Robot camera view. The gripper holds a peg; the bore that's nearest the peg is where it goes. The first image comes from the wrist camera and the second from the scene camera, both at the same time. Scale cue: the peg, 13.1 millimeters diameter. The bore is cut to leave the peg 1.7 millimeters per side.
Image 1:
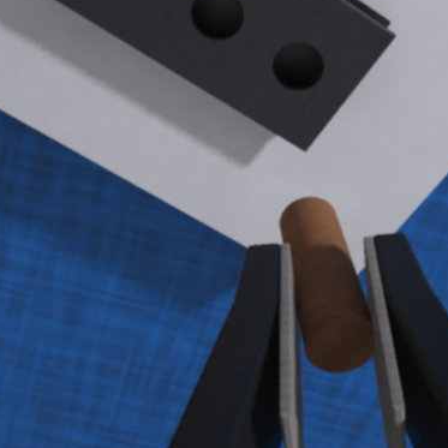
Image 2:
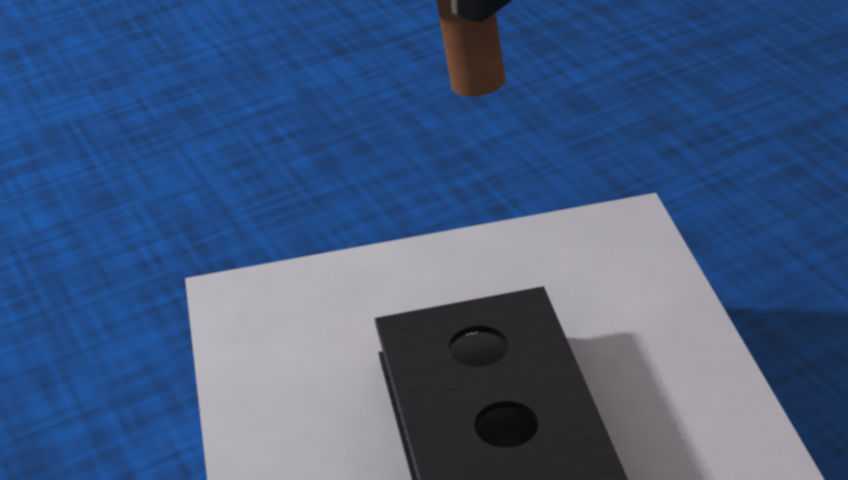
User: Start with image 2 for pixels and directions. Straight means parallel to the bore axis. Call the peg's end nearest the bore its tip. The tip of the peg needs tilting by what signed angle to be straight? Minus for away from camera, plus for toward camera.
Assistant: -3°
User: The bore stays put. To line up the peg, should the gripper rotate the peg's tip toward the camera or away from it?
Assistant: Rotate the tip 3° away from the camera.
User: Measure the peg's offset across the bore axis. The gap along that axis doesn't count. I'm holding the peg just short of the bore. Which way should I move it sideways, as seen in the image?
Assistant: Left.
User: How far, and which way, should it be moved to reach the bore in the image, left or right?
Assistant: 3.5 mm left
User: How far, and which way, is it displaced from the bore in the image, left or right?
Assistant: 3.5 mm right
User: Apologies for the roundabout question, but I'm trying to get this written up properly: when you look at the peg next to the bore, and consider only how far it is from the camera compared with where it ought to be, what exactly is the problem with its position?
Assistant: It's too far from the camera
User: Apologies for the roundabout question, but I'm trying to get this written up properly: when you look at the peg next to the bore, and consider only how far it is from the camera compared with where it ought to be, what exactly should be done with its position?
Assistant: Move it closer to the camera
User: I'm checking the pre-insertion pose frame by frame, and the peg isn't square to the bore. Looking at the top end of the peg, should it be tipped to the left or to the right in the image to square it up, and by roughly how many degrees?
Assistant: To the right, about 6°
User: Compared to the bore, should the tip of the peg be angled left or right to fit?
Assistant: Left.
